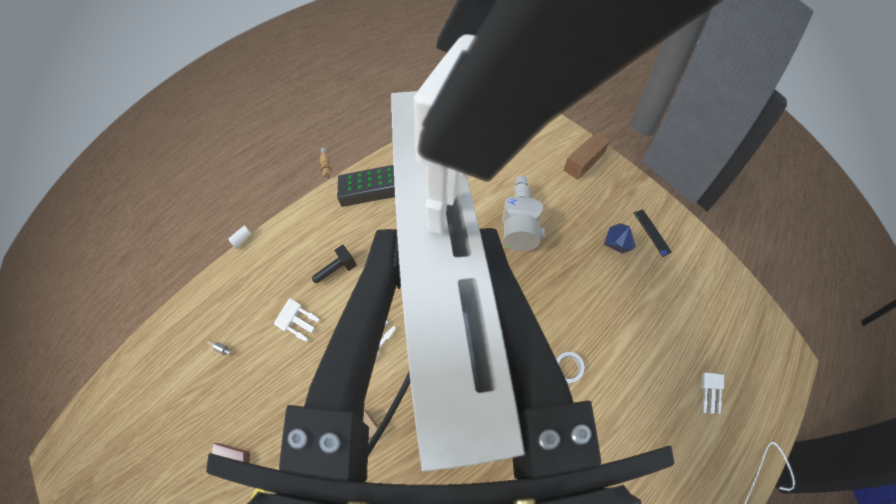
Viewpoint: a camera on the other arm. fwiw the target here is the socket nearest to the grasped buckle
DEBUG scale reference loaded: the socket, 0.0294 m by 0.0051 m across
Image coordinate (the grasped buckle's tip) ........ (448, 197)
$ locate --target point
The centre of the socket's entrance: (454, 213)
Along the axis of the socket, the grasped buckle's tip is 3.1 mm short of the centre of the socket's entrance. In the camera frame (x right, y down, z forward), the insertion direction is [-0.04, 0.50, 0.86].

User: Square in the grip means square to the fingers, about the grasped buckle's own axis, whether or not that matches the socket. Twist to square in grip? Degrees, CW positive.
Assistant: -14°

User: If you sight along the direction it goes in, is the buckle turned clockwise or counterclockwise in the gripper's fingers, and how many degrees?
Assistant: Clockwise, 14 degrees

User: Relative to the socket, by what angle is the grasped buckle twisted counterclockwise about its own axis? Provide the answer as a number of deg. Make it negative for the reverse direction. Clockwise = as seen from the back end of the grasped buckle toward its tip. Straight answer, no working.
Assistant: -25

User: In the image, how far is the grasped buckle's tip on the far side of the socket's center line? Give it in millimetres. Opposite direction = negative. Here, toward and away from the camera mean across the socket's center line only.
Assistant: 3.2

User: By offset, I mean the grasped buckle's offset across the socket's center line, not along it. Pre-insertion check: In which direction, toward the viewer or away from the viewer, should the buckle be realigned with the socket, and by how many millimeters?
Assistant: Toward the viewer, 3.2 mm

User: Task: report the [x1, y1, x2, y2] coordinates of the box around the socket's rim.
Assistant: [439, 176, 472, 258]

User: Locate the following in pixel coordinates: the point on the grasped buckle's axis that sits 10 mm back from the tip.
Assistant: (450, 173)

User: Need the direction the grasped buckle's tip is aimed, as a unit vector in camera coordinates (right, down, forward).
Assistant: [-0.04, 0.50, 0.86]

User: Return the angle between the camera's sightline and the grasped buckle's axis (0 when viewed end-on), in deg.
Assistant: 40

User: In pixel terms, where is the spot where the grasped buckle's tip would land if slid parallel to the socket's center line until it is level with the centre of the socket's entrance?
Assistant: (447, 204)

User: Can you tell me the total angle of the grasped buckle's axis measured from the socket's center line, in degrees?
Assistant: 0
